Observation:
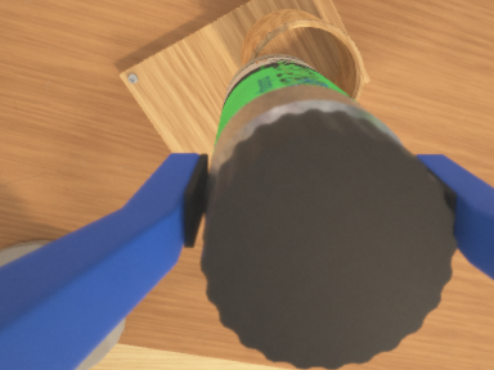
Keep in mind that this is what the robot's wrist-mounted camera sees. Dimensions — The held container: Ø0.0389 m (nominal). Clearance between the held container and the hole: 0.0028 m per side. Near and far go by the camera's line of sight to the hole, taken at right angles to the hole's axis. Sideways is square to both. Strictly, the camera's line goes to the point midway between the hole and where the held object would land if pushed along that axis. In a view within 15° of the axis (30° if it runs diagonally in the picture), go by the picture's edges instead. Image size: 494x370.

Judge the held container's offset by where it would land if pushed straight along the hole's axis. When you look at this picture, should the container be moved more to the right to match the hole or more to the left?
right
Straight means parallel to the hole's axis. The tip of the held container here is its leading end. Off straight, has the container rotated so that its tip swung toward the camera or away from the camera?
Away from the camera
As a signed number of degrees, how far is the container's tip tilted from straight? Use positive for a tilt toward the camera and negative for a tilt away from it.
-6°
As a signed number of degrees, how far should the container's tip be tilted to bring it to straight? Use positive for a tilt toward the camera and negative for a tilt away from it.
+6°
